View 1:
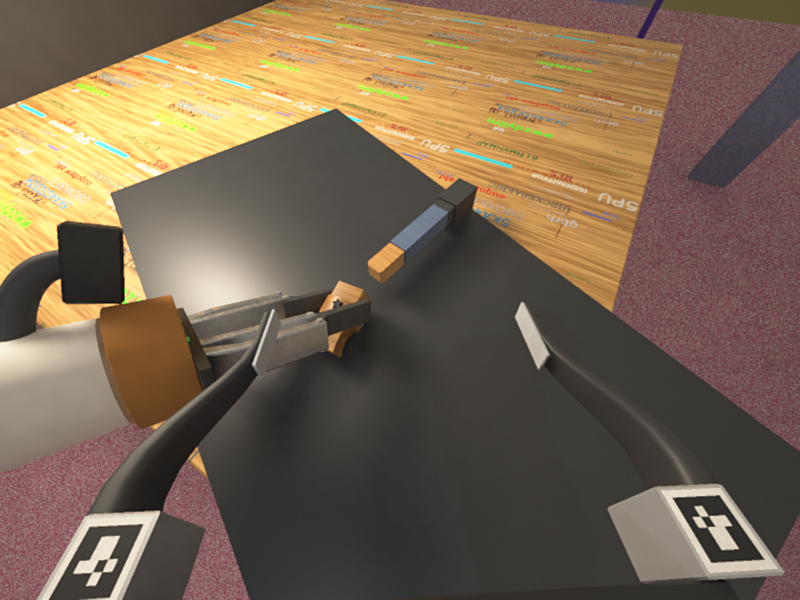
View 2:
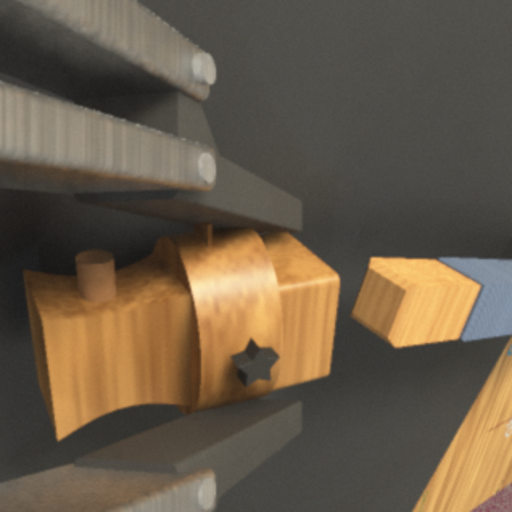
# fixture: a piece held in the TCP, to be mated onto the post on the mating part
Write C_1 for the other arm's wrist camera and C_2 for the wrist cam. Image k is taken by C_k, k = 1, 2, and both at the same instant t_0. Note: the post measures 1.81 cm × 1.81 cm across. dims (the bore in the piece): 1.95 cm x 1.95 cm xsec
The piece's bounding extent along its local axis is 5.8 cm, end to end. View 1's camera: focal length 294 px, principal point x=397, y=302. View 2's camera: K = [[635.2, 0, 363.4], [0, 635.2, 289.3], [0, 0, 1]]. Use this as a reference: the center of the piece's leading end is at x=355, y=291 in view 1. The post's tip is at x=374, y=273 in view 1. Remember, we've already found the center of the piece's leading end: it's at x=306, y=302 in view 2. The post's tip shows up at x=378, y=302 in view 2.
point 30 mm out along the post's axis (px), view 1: x=351, y=294
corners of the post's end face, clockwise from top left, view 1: x=368, y=265, x=379, y=273, x=380, y=282, x=369, y=274
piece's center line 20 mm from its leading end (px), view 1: x=345, y=310
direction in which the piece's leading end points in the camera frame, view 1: [0.42, -0.85, 0.30]
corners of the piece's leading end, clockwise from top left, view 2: x=284, y=228, x=341, y=275, x=329, y=378, x=277, y=323
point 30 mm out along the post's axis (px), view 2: x=296, y=305
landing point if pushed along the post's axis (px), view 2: x=373, y=299
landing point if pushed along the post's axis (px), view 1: x=374, y=275

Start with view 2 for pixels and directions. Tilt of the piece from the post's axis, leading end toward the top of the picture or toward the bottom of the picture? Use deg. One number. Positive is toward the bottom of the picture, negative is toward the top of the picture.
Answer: -7.8

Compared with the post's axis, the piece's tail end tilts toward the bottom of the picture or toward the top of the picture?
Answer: down

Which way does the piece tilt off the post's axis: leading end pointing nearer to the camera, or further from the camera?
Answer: nearer

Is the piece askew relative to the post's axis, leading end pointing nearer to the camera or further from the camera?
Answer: nearer

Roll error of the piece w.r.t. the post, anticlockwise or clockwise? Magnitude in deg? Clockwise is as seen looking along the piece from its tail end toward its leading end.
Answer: 1.4° anticlockwise

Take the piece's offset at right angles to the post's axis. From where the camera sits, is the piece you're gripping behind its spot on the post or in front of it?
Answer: Behind

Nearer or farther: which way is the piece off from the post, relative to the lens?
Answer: Farther

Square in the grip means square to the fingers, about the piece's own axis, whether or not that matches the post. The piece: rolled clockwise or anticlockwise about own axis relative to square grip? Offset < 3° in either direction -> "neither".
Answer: clockwise
